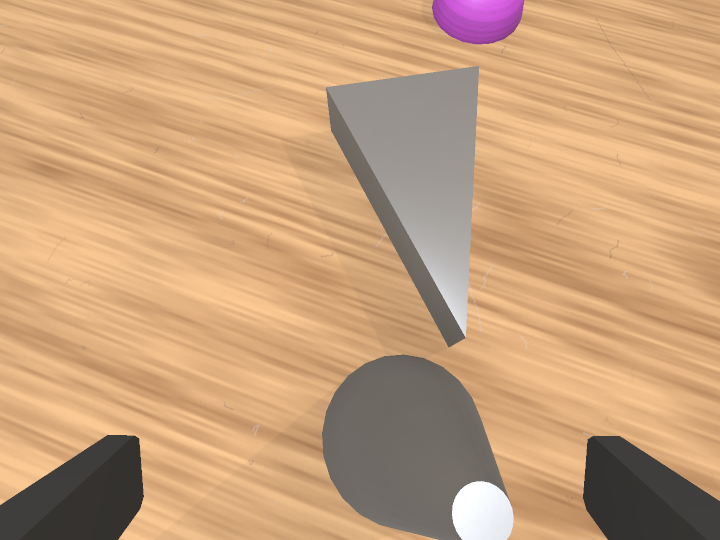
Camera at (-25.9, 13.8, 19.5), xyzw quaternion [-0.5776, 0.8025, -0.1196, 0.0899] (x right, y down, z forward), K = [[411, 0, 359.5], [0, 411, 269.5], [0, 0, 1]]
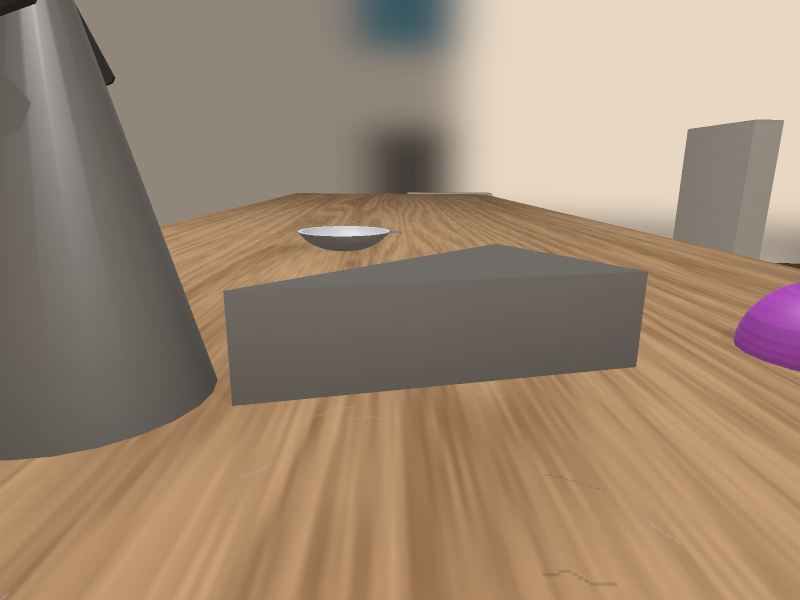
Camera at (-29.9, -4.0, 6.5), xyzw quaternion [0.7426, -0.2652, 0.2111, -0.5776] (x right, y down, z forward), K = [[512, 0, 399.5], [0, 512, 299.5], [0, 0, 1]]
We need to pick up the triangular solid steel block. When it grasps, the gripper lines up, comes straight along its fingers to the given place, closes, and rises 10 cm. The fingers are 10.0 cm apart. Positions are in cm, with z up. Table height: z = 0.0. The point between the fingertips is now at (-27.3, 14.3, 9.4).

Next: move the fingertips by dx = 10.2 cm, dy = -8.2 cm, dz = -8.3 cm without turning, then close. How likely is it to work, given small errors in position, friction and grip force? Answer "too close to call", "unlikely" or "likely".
too close to call

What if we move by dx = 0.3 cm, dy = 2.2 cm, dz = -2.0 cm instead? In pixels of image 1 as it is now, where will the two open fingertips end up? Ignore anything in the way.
(94, 472) and (466, 473)

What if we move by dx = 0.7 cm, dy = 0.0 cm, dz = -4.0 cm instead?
(202, 426) and (510, 426)

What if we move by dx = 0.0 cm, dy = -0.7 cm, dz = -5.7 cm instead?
(243, 434) and (521, 435)

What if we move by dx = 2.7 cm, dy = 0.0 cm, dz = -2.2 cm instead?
(164, 359) and (502, 360)

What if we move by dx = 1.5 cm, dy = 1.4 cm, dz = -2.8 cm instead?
(133, 417) and (470, 418)
